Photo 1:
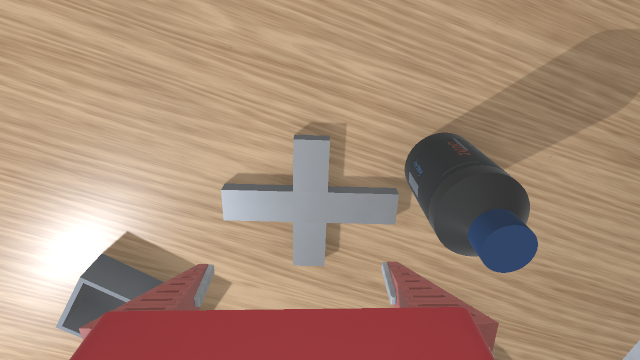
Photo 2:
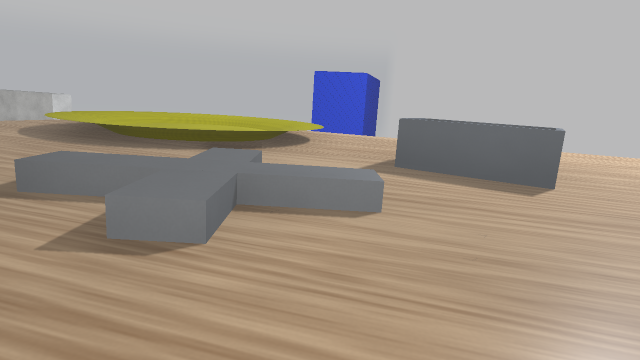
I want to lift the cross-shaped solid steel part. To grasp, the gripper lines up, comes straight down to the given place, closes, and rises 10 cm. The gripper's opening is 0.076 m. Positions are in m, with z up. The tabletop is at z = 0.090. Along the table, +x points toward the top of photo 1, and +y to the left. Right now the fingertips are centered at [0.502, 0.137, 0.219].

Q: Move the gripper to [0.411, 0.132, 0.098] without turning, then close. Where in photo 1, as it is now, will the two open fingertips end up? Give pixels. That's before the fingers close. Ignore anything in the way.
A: [268, 269] and [358, 268]

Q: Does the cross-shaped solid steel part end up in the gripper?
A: No
